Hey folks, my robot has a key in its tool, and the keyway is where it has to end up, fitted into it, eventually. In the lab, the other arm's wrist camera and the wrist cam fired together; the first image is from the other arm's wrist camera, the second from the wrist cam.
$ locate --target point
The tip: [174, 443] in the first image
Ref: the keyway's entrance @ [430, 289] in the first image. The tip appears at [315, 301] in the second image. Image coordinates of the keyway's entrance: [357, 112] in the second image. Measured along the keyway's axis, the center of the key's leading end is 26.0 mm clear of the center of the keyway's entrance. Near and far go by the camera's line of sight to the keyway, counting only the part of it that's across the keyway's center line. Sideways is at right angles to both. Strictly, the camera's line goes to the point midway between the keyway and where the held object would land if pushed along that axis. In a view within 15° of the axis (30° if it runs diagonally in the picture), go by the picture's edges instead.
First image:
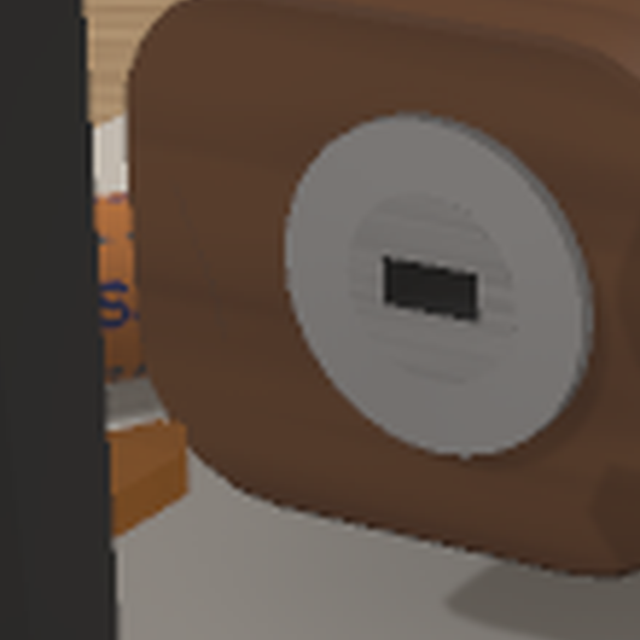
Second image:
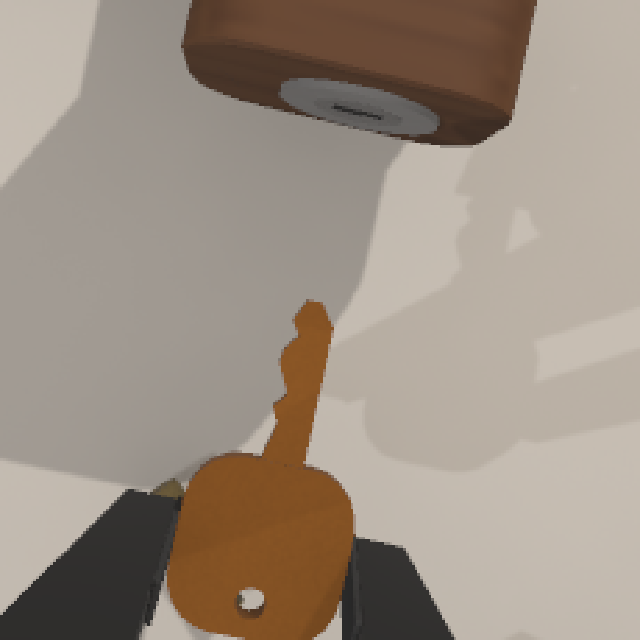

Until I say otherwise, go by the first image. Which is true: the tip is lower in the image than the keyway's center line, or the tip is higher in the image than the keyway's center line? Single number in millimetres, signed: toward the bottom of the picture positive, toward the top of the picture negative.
0.1
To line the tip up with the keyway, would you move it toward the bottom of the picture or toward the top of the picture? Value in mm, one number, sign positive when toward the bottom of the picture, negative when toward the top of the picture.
-0.1
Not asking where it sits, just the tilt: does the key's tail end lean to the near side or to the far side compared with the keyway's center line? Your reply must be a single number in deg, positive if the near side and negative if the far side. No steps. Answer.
0
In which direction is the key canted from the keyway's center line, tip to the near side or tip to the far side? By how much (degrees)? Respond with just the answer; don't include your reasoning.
0 deg
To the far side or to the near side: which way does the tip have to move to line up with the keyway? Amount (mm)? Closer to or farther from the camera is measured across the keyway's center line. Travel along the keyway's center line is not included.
0.2 mm to the near side
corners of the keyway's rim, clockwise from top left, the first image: [382, 255], [477, 273], [479, 323], [385, 304]
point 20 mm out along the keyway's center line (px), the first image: [238, 402]
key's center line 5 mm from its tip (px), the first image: [119, 475]
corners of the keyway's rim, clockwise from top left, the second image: [334, 104], [384, 116], [381, 120], [332, 108]
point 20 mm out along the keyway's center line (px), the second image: [325, 257]
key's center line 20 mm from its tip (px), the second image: [282, 449]
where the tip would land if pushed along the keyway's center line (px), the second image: [357, 112]
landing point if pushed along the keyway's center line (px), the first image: [430, 292]
